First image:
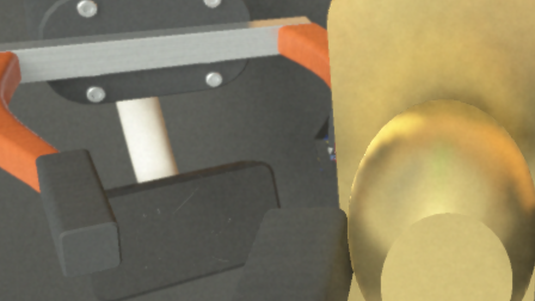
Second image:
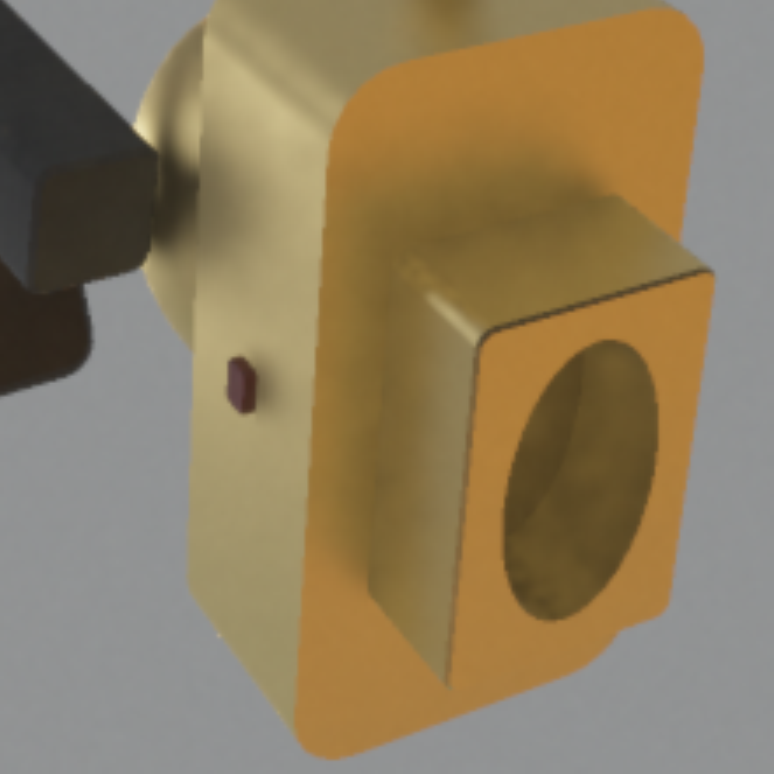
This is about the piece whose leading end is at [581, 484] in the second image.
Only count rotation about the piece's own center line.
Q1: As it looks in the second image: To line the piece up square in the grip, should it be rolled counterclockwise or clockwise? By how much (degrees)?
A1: clockwise, 3.2 deg
